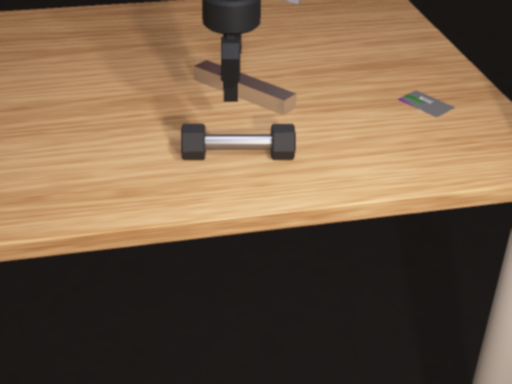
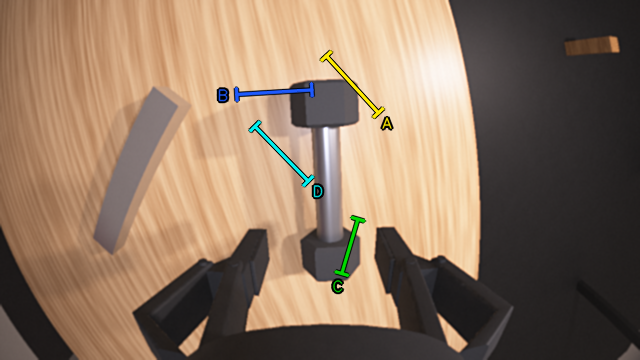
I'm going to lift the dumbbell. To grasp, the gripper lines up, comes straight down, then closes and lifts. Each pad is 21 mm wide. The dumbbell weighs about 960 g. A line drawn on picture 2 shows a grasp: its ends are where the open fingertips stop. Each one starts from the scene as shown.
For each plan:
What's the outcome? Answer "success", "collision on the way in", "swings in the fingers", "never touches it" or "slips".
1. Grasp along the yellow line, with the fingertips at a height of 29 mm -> slips
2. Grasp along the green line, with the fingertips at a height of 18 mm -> swings in the fingers
